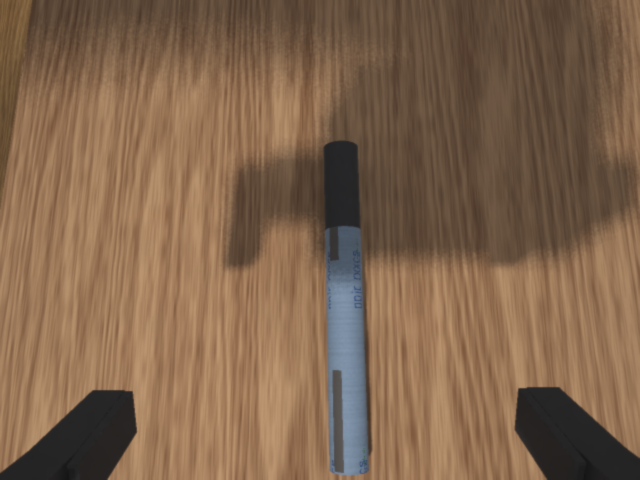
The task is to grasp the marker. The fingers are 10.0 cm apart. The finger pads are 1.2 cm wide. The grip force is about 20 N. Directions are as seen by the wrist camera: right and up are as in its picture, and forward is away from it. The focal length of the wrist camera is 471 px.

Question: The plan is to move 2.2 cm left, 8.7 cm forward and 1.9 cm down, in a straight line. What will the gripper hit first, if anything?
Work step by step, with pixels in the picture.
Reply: Path of the gripper's tip: (325, 409) to (273, 383)
Height above the table: 8.4 cm to -0.5 cm
After 8.6 cm, a finger hits the table at (137, 398).
Answer: The table

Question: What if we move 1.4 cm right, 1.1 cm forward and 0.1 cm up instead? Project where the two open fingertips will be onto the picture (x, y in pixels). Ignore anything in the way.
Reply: (201, 394) and (550, 391)

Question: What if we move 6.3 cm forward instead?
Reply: (197, 353) and (449, 351)

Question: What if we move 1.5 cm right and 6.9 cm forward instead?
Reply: (238, 349) and (482, 348)

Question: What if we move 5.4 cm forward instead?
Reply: (190, 359) and (455, 357)
